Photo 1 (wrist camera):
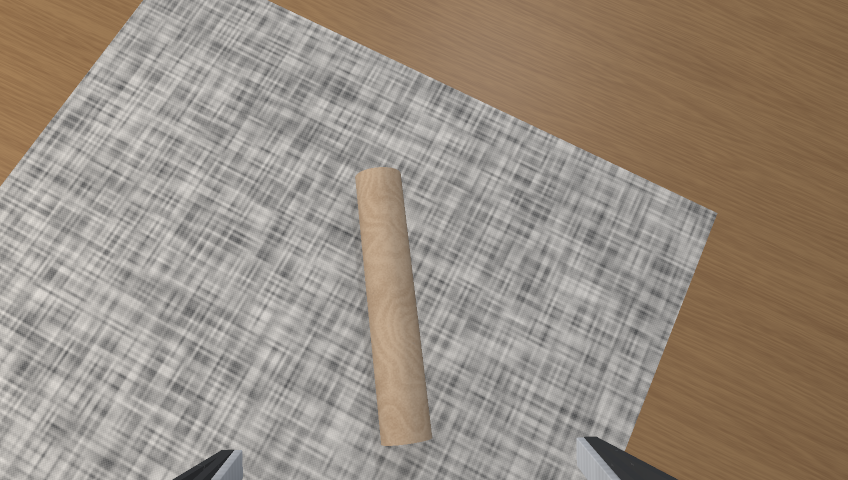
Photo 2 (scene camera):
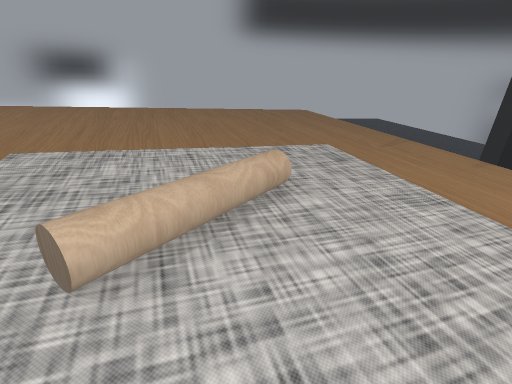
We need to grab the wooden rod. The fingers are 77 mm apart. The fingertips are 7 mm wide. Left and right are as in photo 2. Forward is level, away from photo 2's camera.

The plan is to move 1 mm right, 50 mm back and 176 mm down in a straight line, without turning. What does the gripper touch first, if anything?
Nothing
